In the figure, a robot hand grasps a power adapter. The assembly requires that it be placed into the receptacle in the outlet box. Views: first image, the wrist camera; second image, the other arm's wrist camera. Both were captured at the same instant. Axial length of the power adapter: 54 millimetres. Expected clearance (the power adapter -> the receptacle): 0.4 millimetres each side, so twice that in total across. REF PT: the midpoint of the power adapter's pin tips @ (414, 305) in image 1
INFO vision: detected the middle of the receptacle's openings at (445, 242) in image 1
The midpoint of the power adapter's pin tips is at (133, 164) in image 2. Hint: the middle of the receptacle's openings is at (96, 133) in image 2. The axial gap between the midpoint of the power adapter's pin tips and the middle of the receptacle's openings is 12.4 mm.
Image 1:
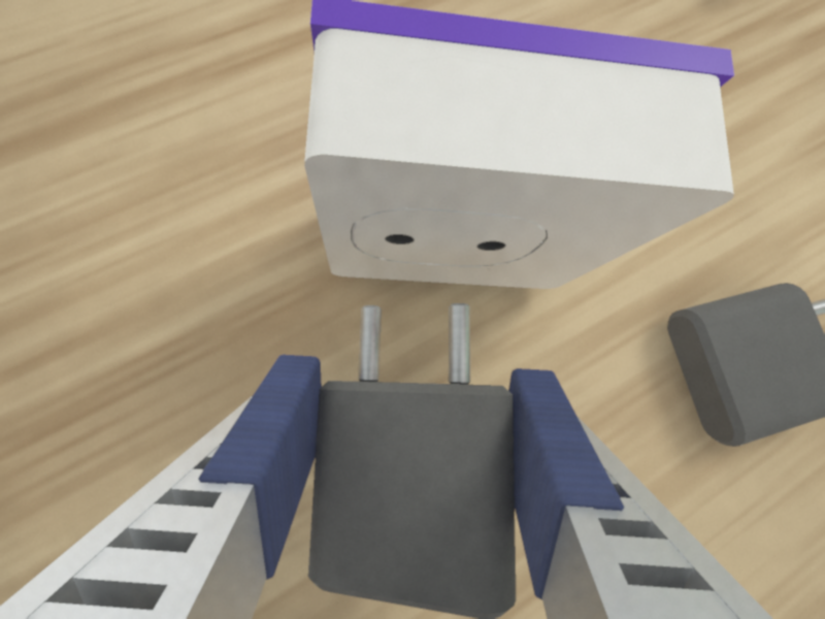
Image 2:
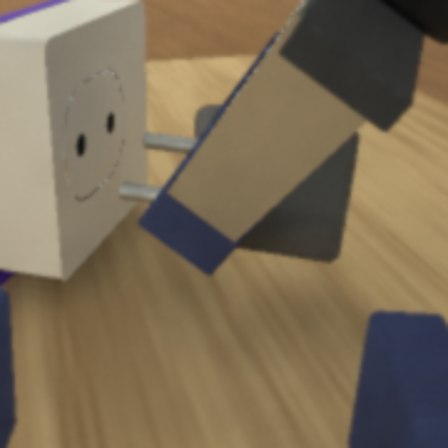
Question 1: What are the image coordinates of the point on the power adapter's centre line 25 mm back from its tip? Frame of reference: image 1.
(411, 429)
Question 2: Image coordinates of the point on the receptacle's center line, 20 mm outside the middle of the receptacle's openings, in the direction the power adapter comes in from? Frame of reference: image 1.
(444, 340)
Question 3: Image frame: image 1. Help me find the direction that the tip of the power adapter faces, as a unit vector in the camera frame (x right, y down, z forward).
[0.02, -0.98, 0.17]
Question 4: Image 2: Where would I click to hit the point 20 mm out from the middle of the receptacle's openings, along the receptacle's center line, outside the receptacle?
(168, 141)
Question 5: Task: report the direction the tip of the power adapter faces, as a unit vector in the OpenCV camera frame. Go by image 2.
[-0.95, -0.14, 0.27]
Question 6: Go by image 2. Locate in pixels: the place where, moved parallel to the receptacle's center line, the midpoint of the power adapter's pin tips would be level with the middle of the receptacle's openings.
(89, 159)
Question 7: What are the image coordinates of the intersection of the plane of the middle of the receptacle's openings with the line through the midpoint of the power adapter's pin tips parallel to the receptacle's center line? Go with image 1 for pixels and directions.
(415, 249)
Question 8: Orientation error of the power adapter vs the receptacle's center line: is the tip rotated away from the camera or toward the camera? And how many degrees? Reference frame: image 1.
toward, 1°
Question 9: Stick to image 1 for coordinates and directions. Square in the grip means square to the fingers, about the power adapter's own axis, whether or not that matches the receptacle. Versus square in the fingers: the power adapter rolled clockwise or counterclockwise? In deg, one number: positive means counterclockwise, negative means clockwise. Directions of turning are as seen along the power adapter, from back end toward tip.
15
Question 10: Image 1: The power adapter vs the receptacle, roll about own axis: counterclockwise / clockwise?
counterclockwise
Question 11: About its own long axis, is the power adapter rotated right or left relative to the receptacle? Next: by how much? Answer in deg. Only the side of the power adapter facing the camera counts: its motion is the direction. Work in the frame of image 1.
left, 22°
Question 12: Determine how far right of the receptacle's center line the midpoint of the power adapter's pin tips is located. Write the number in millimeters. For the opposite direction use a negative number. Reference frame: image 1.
-6.2
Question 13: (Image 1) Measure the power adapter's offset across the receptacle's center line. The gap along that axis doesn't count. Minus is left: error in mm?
-6.2 mm
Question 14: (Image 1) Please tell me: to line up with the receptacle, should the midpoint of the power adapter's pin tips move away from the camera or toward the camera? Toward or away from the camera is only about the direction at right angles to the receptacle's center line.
toward
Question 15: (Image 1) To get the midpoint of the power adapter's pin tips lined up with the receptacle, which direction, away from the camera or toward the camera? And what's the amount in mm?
toward, 4.3 mm
